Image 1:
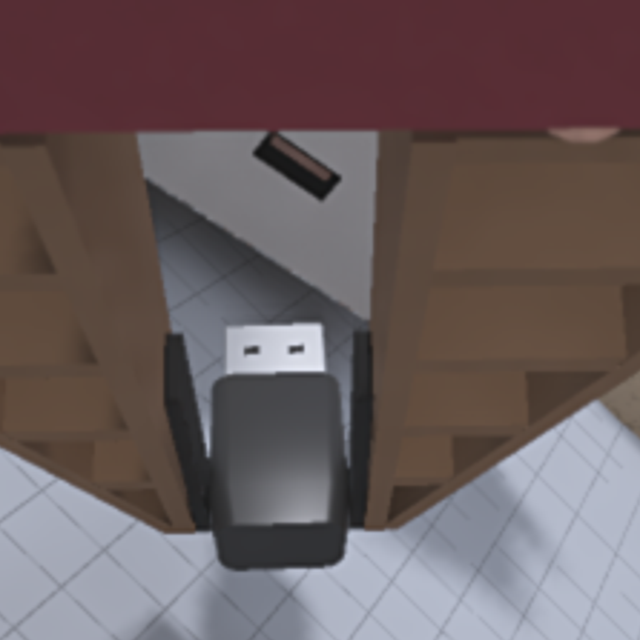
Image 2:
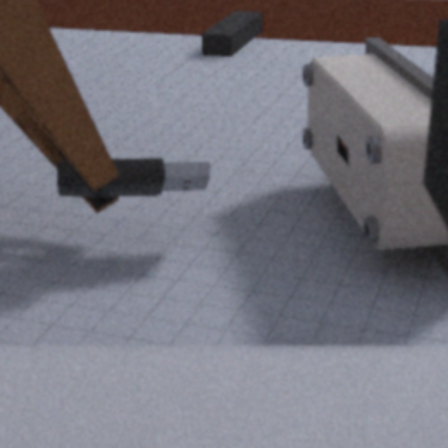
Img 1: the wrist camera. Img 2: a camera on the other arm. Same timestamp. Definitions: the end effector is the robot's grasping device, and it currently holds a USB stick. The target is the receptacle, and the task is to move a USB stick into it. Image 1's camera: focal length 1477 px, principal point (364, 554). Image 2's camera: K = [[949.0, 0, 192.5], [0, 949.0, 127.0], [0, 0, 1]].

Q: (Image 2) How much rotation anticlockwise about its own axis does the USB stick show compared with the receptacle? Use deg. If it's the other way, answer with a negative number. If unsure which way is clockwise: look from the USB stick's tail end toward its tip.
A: 38
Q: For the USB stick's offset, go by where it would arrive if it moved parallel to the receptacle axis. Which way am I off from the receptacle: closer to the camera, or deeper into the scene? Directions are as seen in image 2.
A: Deeper into the scene.
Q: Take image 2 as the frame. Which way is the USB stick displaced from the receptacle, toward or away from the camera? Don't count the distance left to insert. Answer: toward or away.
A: away
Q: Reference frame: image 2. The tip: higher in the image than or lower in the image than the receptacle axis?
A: Lower
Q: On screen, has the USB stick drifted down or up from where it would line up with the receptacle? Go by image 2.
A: Down
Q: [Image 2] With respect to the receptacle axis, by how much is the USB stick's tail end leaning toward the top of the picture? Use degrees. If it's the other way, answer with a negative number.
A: 3
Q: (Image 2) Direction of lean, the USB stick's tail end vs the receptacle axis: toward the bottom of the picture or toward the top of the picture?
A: Up
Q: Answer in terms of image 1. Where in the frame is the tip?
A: (274, 340)
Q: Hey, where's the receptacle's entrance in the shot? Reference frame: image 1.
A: (297, 166)
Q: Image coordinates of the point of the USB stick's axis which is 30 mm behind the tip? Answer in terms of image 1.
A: (279, 490)
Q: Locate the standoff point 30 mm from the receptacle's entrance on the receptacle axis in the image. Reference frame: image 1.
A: (297, 285)
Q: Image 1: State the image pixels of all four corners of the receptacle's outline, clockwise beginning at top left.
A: (271, 128), (343, 177), (322, 202), (250, 154)
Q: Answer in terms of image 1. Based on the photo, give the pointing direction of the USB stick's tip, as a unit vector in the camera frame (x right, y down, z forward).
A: [-0.06, -0.65, 0.75]
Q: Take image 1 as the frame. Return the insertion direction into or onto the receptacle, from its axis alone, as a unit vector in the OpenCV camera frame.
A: [-0.03, -0.69, 0.73]
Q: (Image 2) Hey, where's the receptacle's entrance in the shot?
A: (342, 149)
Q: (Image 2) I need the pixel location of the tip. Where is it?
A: (207, 176)
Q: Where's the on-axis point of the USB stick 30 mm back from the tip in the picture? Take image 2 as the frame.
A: (93, 178)
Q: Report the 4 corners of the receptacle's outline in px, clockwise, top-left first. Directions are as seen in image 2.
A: (336, 133), (348, 148), (348, 166), (336, 150)
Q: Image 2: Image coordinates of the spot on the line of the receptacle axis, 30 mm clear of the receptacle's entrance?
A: (231, 157)
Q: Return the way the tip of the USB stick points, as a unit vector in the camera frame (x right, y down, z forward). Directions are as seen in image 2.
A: [0.99, -0.01, 0.11]
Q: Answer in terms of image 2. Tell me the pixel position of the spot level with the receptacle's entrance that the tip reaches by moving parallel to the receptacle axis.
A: (342, 166)
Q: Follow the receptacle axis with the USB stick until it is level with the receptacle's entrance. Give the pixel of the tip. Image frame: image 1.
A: (276, 190)
